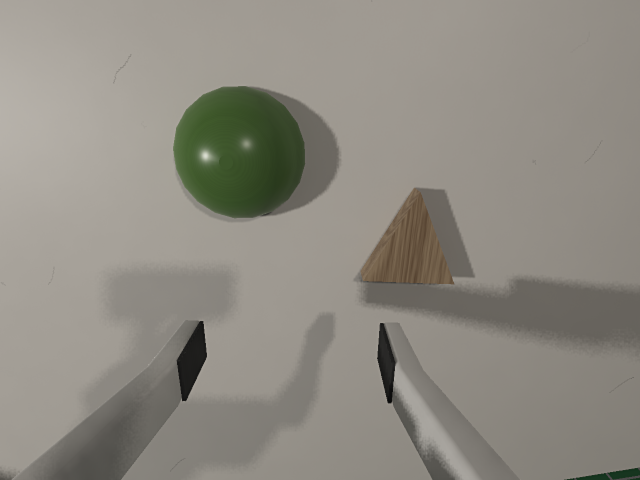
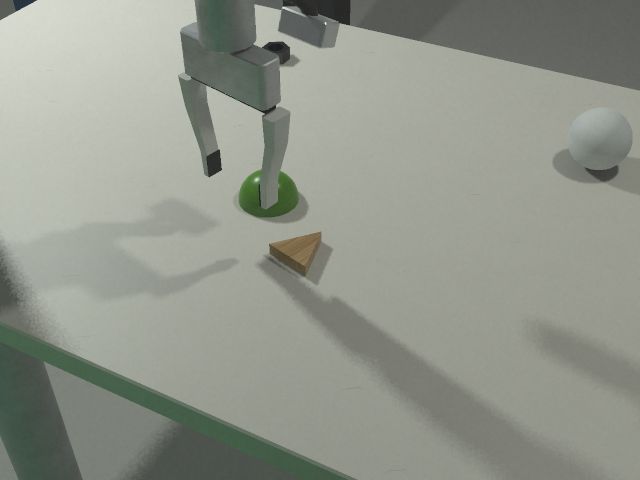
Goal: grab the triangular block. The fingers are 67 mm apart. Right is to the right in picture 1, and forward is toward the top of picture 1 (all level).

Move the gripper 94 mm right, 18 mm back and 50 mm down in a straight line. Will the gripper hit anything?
No.
